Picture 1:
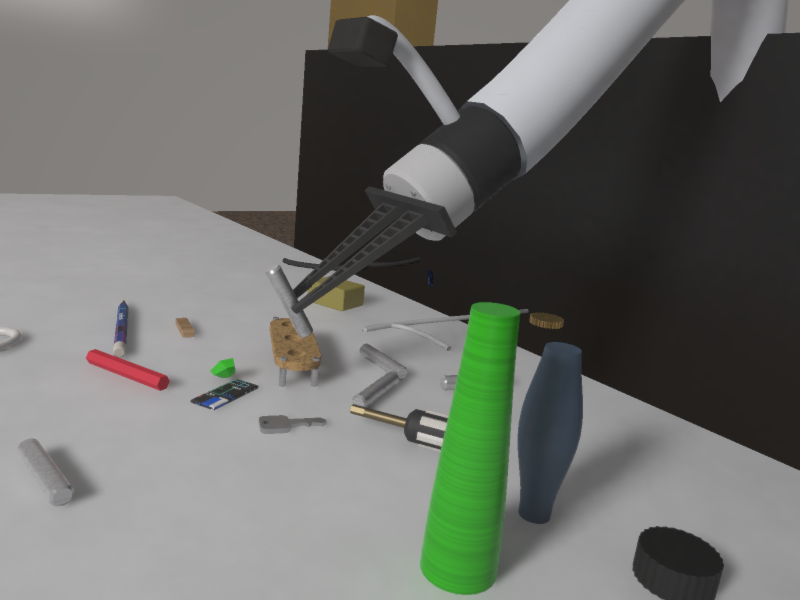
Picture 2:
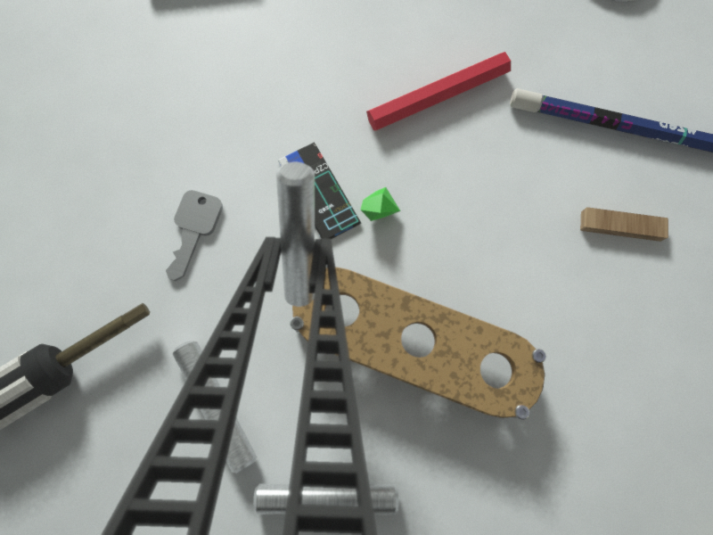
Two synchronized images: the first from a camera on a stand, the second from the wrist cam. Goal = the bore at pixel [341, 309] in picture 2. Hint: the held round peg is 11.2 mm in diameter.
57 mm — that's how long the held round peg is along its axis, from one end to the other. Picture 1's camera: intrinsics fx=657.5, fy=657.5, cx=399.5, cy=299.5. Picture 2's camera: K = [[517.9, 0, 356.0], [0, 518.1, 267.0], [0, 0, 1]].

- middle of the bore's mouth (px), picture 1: (297, 352)
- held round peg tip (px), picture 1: (306, 334)
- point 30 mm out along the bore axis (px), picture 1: (299, 314)
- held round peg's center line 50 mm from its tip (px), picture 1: (276, 276)
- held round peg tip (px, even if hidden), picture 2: (299, 297)
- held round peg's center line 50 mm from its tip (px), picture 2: (295, 189)
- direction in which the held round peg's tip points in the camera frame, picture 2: [-0.06, 0.69, 0.72]
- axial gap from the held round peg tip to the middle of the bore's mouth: 19.8 mm
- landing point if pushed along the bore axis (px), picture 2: (304, 306)
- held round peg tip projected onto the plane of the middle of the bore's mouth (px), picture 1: (305, 359)
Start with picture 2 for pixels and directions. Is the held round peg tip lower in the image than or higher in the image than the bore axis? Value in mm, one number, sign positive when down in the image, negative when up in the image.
-1.3
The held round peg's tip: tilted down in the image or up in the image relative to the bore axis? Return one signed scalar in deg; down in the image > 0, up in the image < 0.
30
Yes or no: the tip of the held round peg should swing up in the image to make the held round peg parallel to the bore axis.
yes
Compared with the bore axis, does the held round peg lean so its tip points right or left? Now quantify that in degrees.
left, 3°
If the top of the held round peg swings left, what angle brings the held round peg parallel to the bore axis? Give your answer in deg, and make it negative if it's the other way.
3
